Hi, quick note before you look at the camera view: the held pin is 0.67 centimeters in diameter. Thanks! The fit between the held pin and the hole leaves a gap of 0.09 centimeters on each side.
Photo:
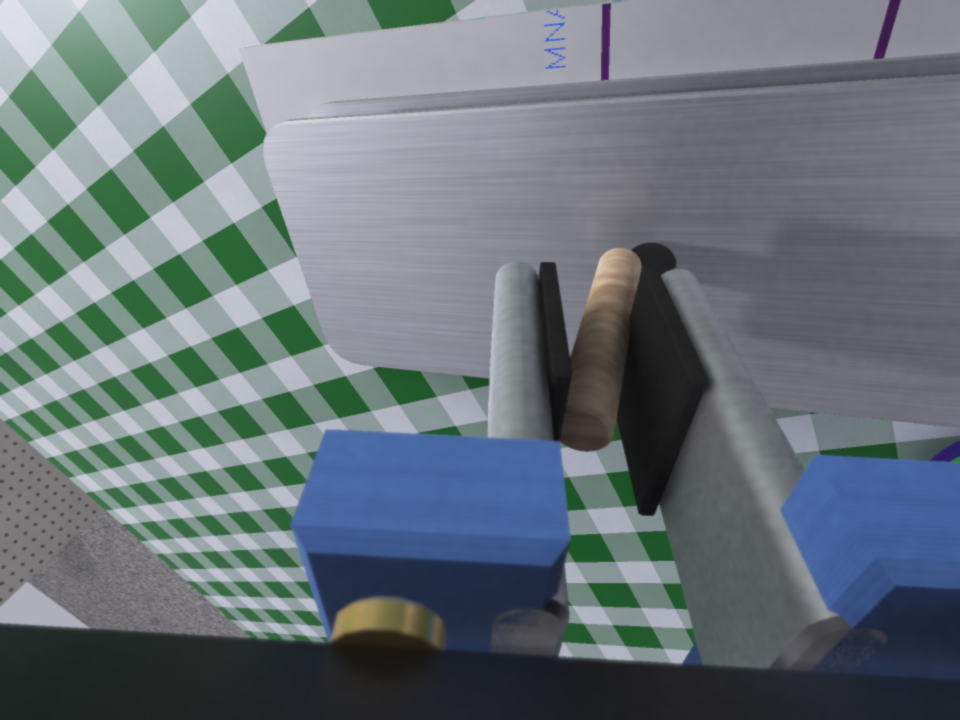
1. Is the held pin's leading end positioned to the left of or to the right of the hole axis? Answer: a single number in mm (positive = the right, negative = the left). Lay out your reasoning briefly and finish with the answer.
Tip at (619, 265), hole at (649, 265)
Gap along the axis ≈ 4.5 mm
Pushed straight in, it lands at (622, 253)
Its miss has a component of 28.9 px to the left
Scale that way ≈ 6.19 px/mm
Offset = 28.9 / 6.19 = 4.7 mm
Answer: -4.7
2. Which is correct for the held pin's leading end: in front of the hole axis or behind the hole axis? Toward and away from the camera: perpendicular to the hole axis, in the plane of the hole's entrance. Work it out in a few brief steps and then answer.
Tip at (619, 265), hole at (649, 265)
Gap along the axis ≈ 4.5 mm
Pushed straight in, it lands at (622, 253)
Its miss has a component of 8.7 px toward the viewer
Scale that way ≈ 5.53 px/mm
Offset = 8.7 / 5.53 = 1.6 mm
Answer: In front
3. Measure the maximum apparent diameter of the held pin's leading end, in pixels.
37
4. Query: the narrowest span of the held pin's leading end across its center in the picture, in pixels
32
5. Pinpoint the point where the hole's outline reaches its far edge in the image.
(645, 287)
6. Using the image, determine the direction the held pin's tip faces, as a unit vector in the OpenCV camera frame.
[0.31, -0.59, 0.75]
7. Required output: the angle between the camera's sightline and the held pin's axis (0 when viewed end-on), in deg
27
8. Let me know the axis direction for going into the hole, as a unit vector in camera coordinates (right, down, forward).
[0.31, -0.59, 0.75]
